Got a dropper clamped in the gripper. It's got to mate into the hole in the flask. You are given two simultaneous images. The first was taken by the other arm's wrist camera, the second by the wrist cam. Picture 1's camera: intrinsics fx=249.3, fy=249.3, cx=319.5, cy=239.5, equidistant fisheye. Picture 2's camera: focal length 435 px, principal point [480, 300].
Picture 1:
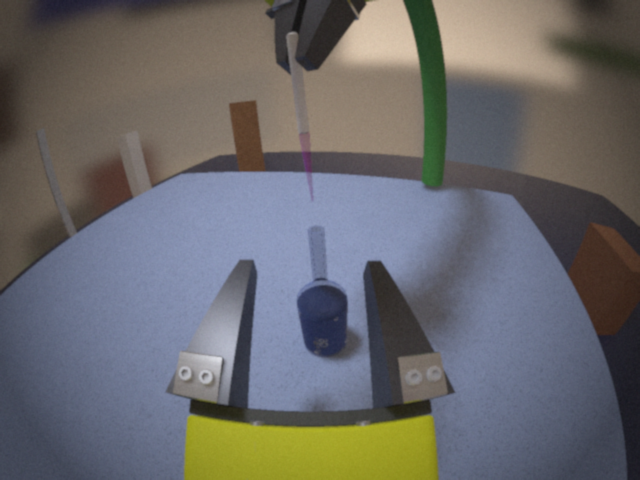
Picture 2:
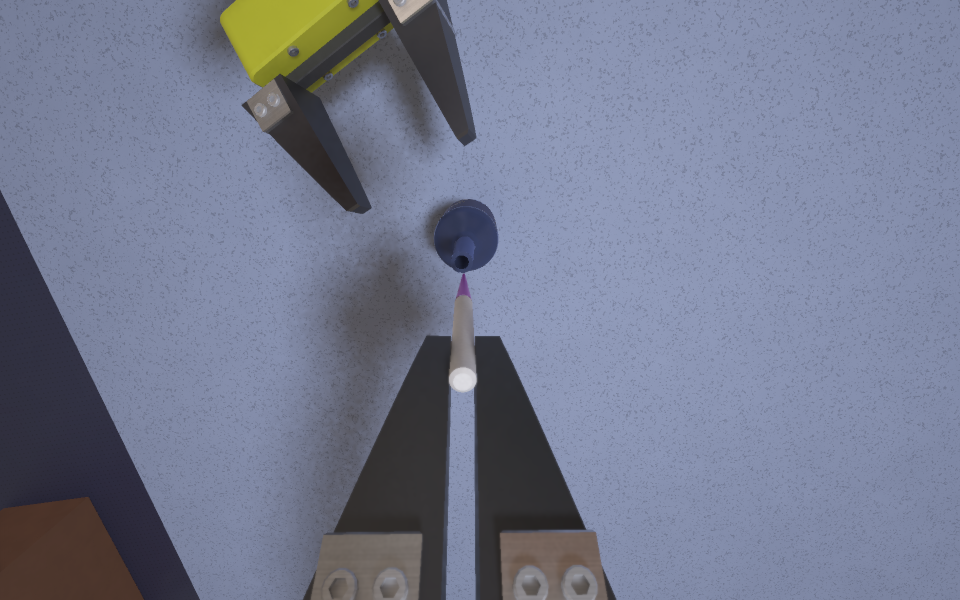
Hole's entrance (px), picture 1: [316, 229]
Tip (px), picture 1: [312, 201]
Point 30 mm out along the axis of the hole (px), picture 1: [312, 185]
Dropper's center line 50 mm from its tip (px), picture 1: [302, 120]
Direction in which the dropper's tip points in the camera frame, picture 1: [0.10, 0.85, 0.51]
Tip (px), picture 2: [463, 274]
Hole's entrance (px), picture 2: [461, 262]
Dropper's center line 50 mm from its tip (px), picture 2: [463, 309]
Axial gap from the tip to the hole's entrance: 19.1 mm
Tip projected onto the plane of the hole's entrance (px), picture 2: [465, 264]
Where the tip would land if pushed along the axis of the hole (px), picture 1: [314, 228]
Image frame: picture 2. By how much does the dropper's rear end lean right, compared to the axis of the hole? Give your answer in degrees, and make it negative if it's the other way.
2.1
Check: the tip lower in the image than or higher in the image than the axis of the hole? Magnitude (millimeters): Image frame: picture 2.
Lower, 1.3 mm
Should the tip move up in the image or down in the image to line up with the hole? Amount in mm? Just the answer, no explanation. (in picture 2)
Up, 1.3 mm
